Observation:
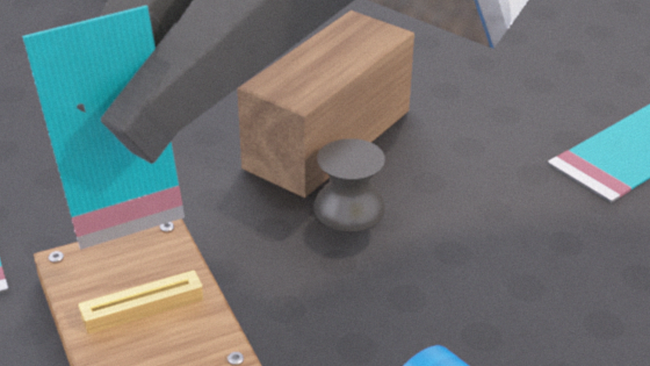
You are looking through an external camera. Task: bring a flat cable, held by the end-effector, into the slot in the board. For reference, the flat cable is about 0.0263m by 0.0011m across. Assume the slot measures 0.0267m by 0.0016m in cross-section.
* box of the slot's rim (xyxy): [90, 279, 190, 311]
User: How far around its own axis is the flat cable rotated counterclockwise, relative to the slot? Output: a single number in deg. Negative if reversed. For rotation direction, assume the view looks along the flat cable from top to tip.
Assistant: -1
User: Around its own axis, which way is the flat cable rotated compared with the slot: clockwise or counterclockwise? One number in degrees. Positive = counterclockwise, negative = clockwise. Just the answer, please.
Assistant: -1
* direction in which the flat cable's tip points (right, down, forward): [0.05, 0.74, 0.67]
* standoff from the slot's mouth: 28 mm
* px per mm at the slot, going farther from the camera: 2.6
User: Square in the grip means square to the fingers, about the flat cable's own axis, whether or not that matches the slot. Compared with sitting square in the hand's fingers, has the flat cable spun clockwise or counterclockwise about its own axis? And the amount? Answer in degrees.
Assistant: clockwise, 25 degrees
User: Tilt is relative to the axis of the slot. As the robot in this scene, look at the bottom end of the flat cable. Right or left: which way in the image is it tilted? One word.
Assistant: right
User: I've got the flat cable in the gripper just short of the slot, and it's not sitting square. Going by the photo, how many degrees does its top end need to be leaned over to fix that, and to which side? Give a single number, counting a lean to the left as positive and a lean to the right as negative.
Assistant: -3°
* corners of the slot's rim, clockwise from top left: (90, 307), (188, 279), (190, 282), (92, 311)
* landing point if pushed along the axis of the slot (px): (144, 313)
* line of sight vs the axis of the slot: 47 degrees
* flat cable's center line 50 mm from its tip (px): (93, 55)
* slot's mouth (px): (141, 295)
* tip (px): (132, 232)
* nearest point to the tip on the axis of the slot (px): (129, 214)
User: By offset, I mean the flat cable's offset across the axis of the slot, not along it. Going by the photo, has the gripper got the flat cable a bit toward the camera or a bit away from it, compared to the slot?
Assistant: A bit toward the camera, 7 mm.
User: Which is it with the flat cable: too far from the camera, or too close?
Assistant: Too close to the camera, 7 mm.
